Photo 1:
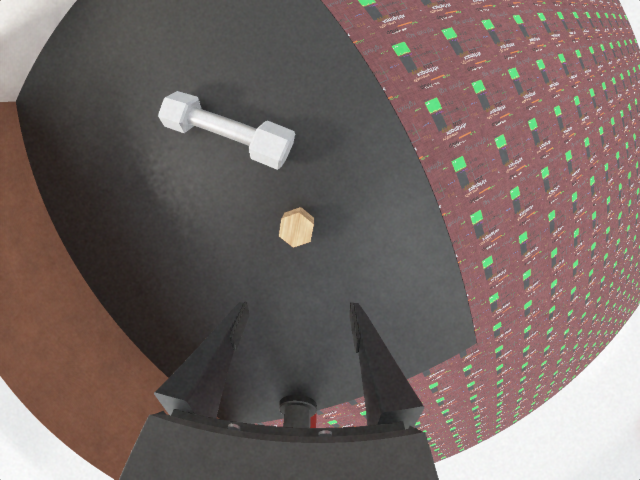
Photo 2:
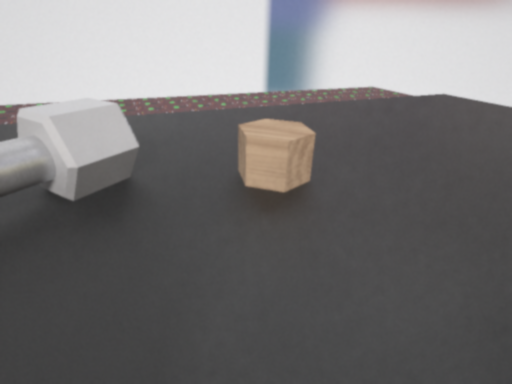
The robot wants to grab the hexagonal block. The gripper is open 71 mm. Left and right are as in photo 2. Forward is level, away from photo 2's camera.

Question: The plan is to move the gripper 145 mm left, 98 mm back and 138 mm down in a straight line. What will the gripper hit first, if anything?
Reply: Nothing
